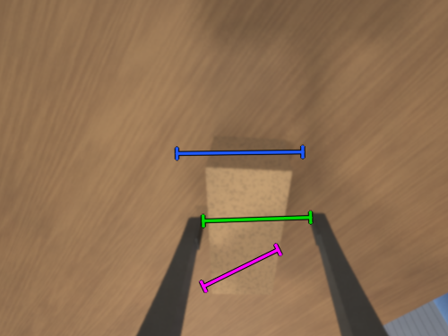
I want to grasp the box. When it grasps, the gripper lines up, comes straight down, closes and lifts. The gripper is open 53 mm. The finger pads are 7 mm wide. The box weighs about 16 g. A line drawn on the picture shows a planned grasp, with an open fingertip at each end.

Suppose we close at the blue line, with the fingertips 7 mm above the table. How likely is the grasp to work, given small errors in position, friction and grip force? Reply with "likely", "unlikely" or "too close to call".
likely
